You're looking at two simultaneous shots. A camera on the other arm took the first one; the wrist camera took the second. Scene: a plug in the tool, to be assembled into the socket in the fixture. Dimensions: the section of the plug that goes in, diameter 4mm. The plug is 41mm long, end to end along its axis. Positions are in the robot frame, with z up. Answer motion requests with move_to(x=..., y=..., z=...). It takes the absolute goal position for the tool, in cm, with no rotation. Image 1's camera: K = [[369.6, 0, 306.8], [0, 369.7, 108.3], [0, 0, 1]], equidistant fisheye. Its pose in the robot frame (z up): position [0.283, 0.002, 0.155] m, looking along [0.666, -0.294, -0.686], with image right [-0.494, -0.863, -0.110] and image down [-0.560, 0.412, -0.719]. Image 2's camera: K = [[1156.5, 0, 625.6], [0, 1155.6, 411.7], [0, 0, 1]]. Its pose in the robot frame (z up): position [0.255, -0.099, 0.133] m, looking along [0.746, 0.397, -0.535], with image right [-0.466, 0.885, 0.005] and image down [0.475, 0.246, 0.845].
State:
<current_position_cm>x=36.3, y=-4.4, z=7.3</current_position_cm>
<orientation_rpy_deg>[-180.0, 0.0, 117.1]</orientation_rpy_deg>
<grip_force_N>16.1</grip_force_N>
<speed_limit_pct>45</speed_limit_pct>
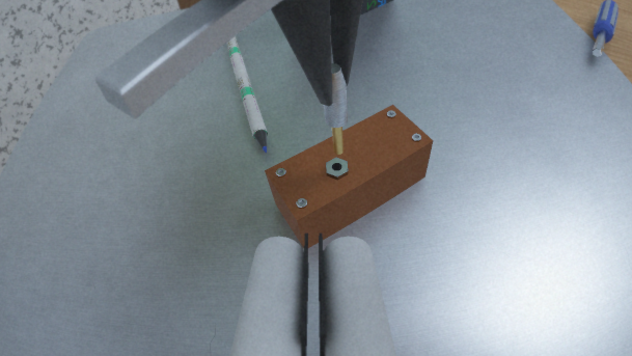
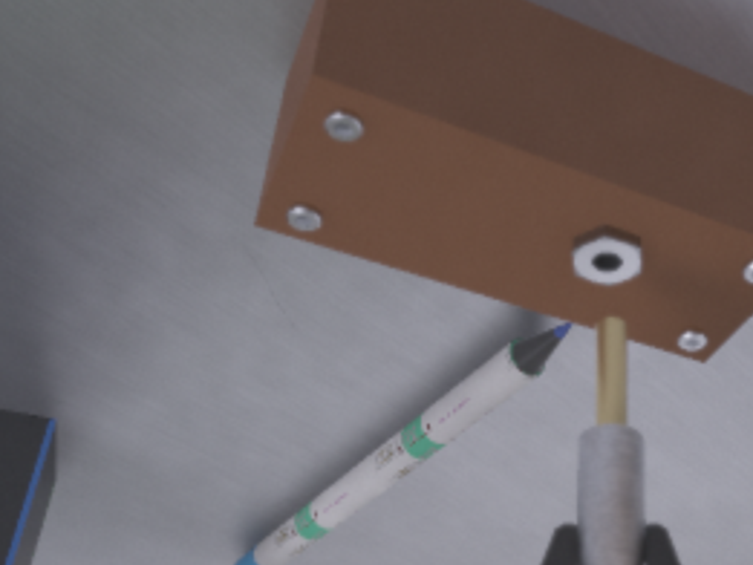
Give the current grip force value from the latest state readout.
16.1 N
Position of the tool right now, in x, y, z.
x=36.3, y=-4.4, z=7.3
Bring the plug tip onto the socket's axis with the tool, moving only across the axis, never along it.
move_to(x=36.5, y=-4.4, z=7.3)
